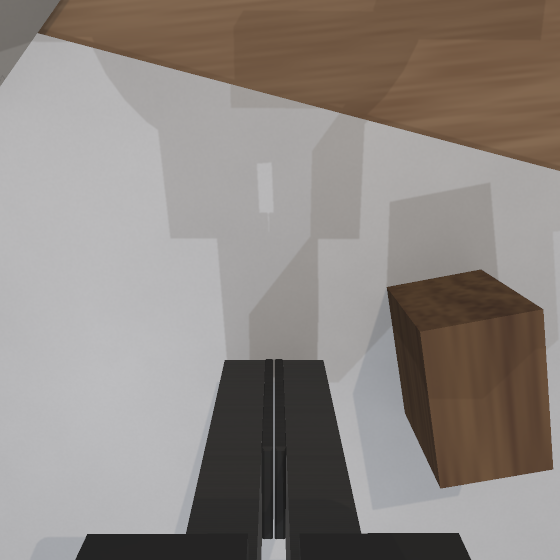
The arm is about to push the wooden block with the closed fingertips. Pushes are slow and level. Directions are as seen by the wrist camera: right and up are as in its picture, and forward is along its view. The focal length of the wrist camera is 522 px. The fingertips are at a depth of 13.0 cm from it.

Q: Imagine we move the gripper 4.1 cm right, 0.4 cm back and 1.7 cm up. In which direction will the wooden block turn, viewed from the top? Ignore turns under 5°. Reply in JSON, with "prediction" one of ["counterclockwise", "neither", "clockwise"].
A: {"prediction": "clockwise"}

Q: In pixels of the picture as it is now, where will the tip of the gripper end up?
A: [444, 326]

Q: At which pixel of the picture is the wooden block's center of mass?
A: [462, 370]

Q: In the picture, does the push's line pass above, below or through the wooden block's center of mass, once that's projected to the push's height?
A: Above it

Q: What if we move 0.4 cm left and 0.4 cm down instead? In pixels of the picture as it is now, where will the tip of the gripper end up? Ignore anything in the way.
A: [256, 410]
